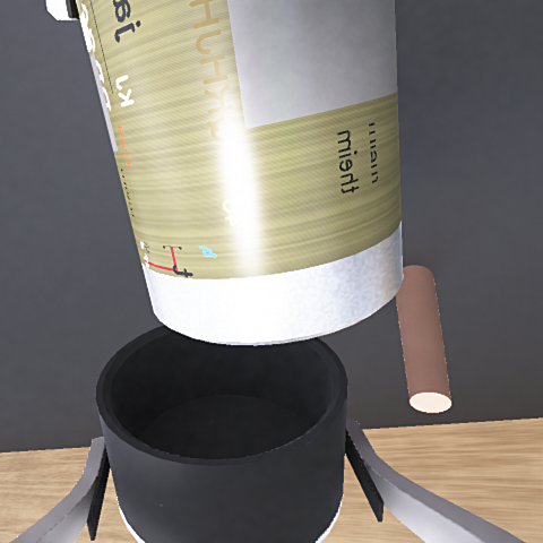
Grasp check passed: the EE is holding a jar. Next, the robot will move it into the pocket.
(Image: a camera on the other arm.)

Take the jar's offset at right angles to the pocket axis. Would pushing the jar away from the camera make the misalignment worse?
No
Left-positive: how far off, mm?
-17 mm
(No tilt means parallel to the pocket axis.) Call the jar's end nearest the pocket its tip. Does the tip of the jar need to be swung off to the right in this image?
No.
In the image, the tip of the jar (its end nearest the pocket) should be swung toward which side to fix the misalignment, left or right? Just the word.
left
